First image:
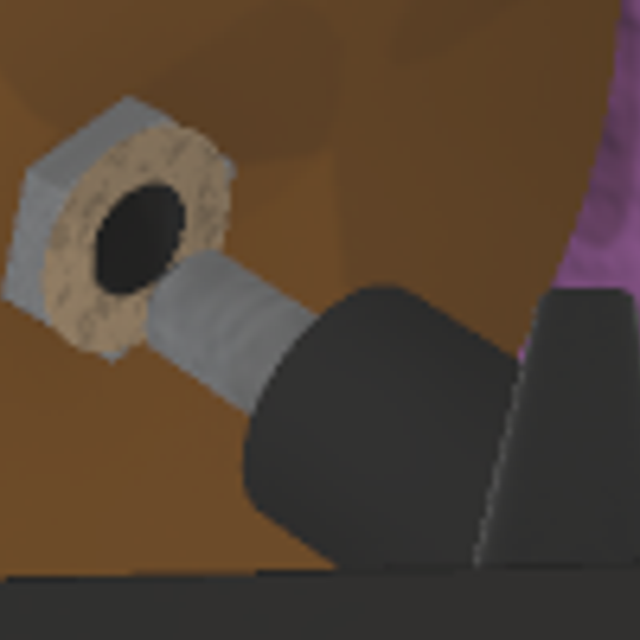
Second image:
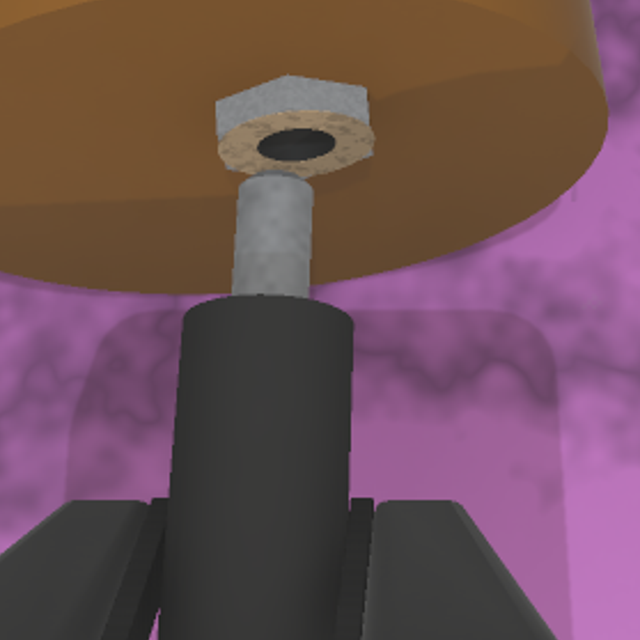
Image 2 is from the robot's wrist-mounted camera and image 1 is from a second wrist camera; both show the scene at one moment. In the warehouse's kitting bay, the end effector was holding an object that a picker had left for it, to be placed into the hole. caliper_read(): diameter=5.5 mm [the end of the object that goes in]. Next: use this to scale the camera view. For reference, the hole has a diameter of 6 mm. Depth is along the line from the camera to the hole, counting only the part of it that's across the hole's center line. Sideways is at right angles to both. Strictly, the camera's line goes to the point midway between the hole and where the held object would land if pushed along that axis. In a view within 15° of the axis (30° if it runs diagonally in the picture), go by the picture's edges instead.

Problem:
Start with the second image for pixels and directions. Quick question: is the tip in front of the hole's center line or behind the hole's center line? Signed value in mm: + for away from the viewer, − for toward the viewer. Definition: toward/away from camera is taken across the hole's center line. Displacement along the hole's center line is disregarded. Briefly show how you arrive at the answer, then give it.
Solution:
The second image: tip at (276, 180), hole at (296, 145)
The first image: tip at (176, 293), hole at (138, 239)
Let g be the gap along the axis, d the offset away from the second image's camera, and s the offset to the right in the second image
s ≈ -1.7 mm
In the second image it looks 2.5 mm out along the axis: 0.91 g + 0.42 d = 2.5
In the first image it looks 1.4 mm across the axis (down is positive): -0.81 d - 0.58 s = 1.4
Solving: g = 3.0 mm, d = -0.5 mm
Final answer: -0.5
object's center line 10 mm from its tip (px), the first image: (321, 391)
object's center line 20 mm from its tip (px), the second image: (261, 450)
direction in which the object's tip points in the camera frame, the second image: [0.00, -0.87, 0.49]
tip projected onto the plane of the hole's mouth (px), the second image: (274, 143)
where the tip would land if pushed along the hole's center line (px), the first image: (136, 270)

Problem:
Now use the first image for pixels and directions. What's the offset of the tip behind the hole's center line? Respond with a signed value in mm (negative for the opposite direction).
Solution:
1.1

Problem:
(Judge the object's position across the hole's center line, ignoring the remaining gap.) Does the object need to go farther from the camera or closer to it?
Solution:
Closer to the camera, by 1.1 mm.
